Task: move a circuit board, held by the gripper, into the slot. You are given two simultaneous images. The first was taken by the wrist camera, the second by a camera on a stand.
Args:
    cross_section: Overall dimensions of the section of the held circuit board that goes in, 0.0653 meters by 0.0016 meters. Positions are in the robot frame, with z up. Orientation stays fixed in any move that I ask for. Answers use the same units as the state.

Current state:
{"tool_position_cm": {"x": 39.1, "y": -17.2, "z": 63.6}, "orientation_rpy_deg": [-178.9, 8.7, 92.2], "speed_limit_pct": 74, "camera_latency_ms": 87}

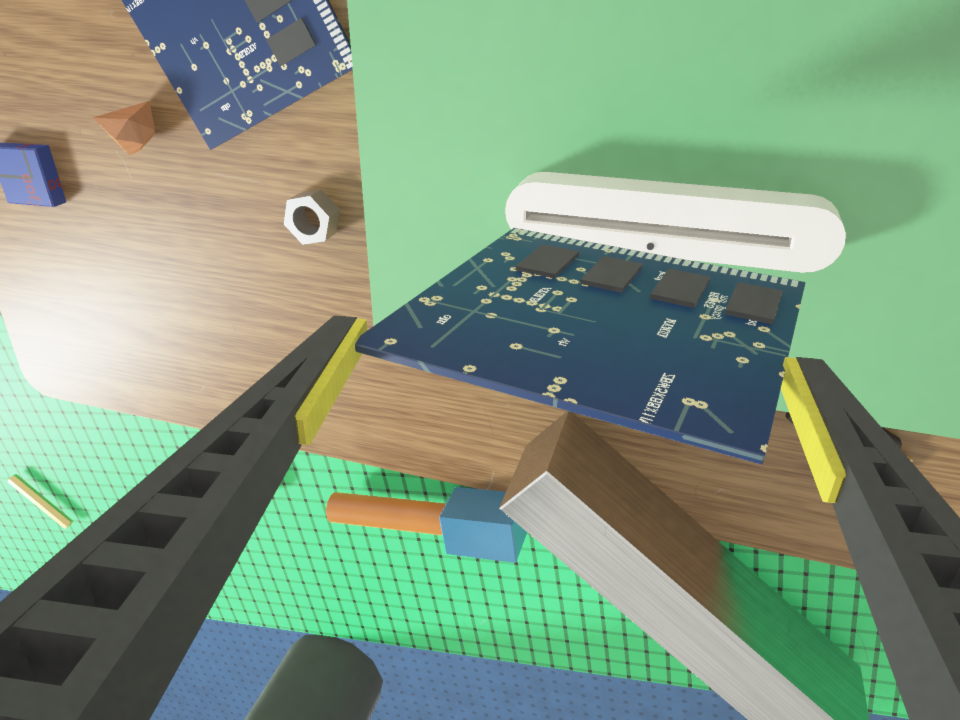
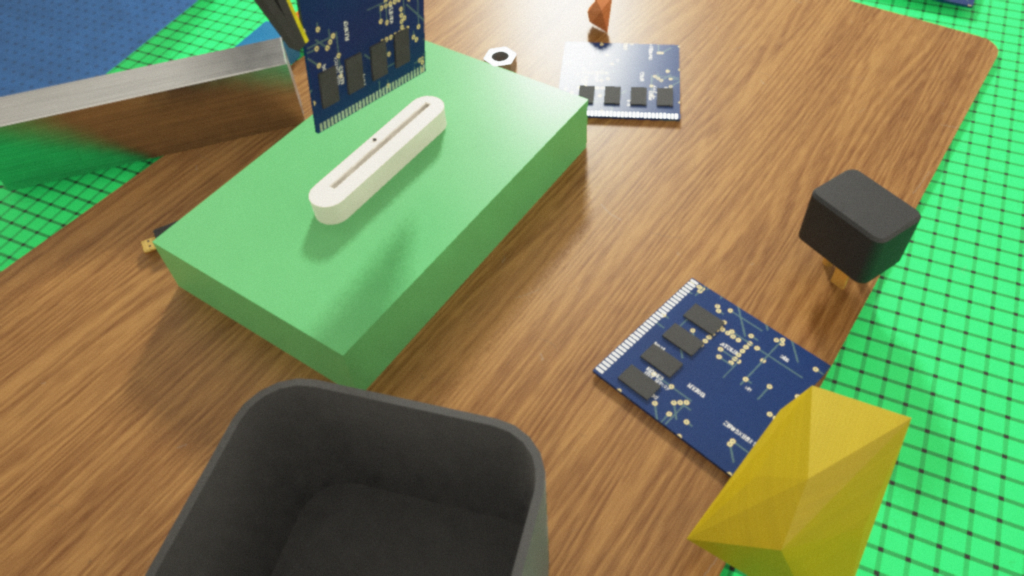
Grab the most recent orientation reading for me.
[-178.9, 8.7, 92.2]
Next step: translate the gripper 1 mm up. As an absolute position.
{"x": 39.1, "y": -17.2, "z": 63.7}
